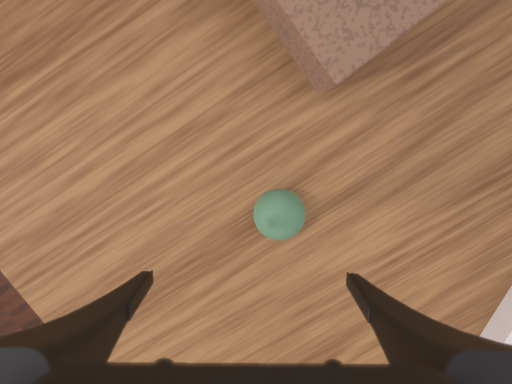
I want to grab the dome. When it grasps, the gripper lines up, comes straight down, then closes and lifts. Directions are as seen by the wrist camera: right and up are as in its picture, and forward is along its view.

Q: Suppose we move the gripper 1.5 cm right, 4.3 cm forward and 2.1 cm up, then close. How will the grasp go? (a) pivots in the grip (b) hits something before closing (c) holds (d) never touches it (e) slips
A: e

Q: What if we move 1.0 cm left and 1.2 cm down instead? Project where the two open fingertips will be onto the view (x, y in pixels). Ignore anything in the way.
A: (131, 303) and (324, 305)

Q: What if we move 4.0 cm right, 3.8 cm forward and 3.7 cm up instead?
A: (246, 192) and (400, 194)

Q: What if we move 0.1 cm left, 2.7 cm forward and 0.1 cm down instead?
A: (166, 266) and (330, 268)

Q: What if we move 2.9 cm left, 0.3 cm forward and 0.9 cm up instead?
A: (91, 255) and (280, 257)

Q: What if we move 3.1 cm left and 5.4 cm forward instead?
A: (127, 254) and (270, 256)

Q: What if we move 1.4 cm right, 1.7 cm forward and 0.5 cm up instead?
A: (193, 258) and (366, 260)

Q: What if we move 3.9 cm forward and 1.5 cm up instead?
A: (174, 231) and (327, 233)
